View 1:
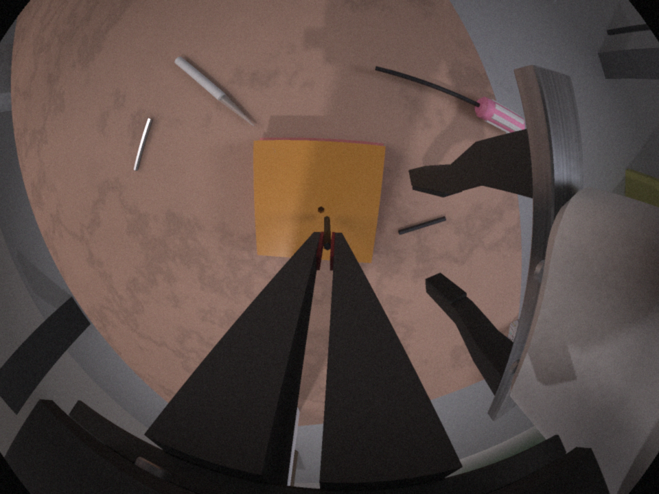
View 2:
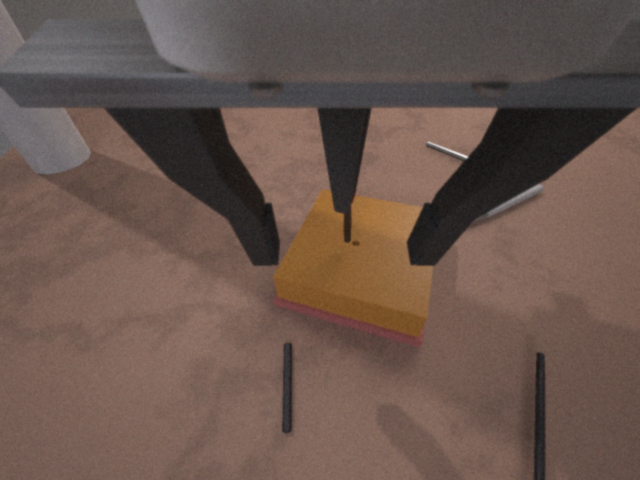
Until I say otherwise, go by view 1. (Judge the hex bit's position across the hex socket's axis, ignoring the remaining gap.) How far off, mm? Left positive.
-5.2 mm
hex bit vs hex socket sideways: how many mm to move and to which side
5.2 mm, left
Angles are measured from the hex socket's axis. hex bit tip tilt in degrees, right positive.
-3
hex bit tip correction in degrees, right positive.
3
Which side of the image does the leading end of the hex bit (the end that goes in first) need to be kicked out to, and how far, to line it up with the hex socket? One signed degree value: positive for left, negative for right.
-3°
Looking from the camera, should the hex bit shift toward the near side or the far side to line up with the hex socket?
Near side
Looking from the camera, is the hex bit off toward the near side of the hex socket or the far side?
Far side
